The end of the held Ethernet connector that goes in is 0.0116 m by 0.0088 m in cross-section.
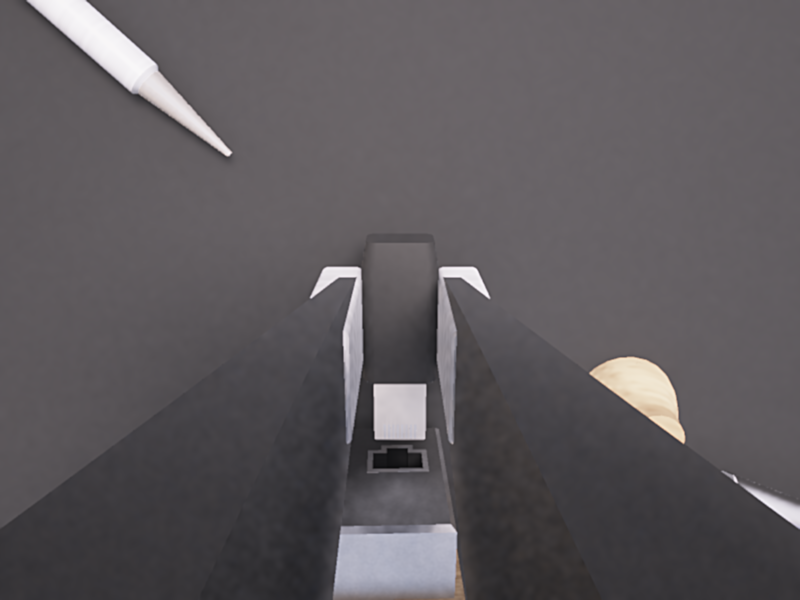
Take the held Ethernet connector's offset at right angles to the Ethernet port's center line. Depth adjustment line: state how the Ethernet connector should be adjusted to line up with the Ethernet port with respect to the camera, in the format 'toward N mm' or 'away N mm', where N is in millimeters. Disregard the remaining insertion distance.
toward 0.8 mm
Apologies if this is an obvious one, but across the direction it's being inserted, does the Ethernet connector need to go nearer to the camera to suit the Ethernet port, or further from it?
nearer
